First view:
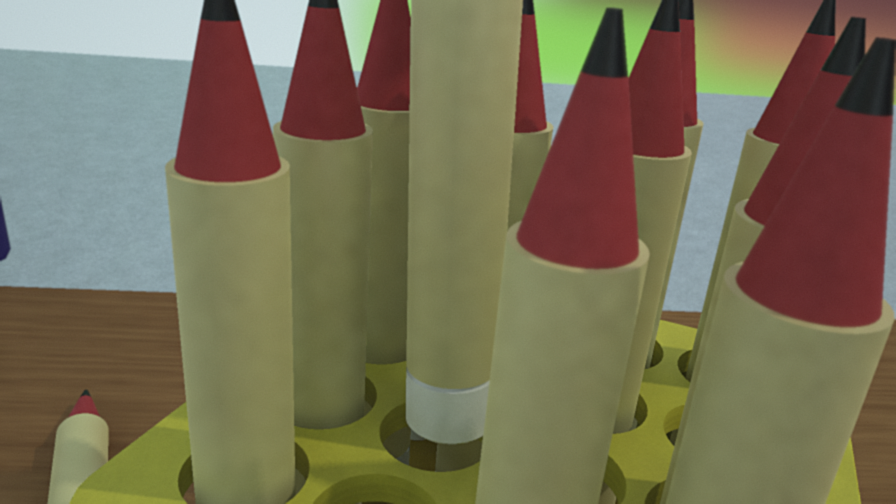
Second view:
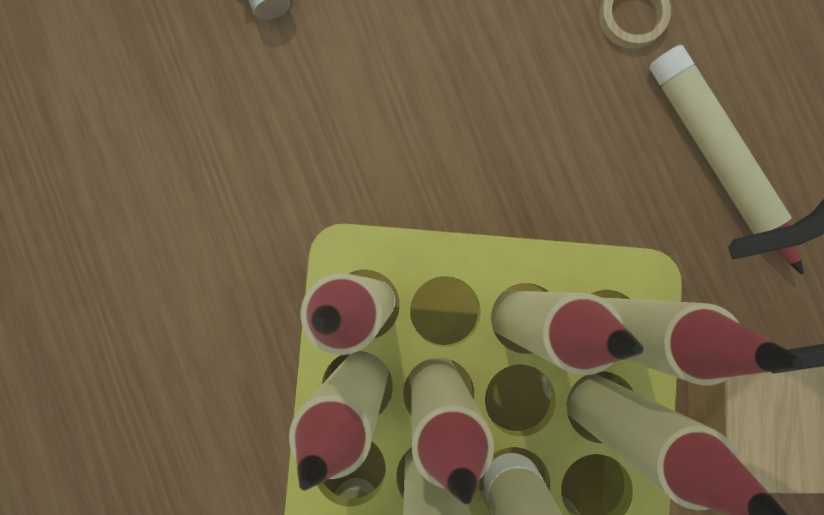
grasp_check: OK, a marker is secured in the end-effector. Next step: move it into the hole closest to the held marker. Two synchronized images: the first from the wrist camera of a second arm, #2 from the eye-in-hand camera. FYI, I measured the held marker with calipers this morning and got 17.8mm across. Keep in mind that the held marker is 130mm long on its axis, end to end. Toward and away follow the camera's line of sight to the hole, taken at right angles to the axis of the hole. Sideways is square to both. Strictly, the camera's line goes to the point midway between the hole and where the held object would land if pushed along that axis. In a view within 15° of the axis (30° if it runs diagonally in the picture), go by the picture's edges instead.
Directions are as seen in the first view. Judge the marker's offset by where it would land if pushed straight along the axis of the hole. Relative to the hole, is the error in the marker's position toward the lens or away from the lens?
Away from the lens

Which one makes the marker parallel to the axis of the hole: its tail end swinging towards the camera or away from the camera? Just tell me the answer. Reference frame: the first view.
Towards

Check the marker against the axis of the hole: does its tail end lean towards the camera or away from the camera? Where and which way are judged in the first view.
Away

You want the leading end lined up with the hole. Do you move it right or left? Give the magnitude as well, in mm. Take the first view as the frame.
Left, 2 mm

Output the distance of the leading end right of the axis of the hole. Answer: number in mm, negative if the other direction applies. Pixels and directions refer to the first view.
+2

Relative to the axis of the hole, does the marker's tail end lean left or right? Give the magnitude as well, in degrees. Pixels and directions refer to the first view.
Left, 2 degrees
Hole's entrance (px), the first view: (436, 432)
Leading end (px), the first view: (449, 419)
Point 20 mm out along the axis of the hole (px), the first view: (443, 347)
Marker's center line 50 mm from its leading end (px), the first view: (459, 179)
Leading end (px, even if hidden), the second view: (511, 480)
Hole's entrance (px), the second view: (514, 483)
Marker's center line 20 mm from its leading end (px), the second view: (523, 509)
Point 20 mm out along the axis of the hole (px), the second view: (528, 509)
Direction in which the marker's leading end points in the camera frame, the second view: [0.02, 0.00, 1.00]
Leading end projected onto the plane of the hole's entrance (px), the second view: (509, 477)
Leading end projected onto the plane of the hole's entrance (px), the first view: (448, 430)
